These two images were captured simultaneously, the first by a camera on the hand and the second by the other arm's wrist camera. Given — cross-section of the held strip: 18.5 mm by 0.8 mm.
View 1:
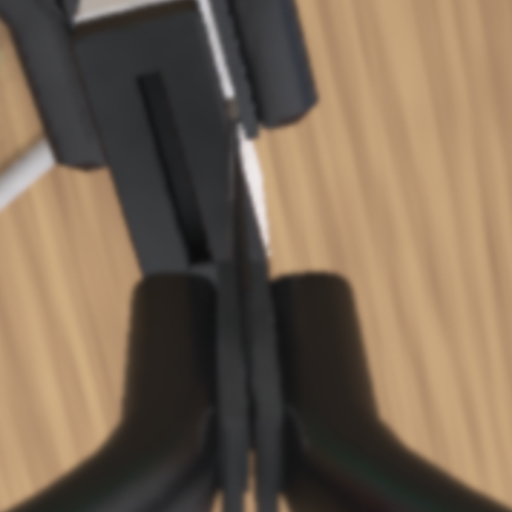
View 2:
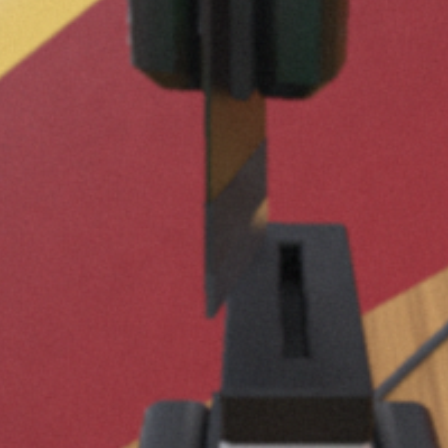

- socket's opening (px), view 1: (174, 173)
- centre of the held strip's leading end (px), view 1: (232, 187)
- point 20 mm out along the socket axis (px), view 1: (170, 292)
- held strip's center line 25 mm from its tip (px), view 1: (245, 367)
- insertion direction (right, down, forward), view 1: [0.00, -0.40, 0.92]
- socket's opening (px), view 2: (292, 293)
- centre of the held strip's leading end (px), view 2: (238, 273)
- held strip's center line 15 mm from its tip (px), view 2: (238, 110)
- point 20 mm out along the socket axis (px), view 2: (297, 74)
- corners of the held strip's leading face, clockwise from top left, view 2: (259, 234), (266, 235), (214, 319), (204, 318)
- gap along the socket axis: 0.8 mm
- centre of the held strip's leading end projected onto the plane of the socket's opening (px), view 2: (238, 281)
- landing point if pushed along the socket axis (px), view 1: (231, 182)

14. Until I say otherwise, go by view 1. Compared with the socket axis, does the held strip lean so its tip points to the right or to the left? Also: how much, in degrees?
left, 1°

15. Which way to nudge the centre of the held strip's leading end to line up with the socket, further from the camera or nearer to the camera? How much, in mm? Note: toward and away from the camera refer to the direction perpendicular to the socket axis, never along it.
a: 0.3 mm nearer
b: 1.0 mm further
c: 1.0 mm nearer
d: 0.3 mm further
c

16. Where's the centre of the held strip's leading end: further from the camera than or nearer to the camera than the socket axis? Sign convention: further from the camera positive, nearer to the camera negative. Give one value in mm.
1.0

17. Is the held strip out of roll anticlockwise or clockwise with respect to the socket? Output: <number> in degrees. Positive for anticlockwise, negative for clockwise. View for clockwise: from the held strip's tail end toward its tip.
-14

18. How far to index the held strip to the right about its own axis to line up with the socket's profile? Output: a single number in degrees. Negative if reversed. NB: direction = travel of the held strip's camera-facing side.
-14

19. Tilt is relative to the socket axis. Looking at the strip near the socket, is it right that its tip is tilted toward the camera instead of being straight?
Yes

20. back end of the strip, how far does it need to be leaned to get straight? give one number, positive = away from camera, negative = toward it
-4°

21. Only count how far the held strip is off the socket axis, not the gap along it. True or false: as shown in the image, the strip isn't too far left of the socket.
True

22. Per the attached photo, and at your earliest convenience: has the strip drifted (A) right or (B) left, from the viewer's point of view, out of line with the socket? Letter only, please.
A
